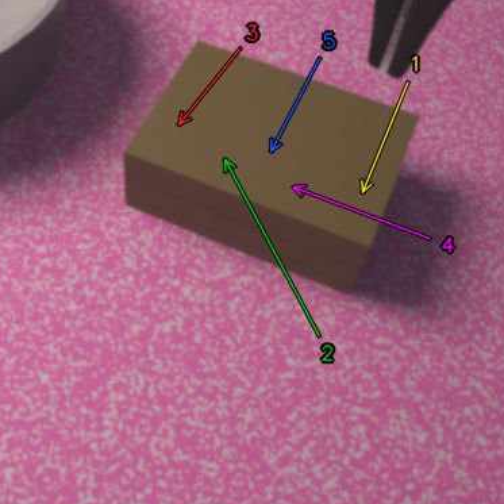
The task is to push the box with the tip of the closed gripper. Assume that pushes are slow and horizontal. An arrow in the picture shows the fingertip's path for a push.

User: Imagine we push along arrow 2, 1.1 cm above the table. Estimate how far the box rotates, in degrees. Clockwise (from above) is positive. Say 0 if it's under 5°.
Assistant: 16
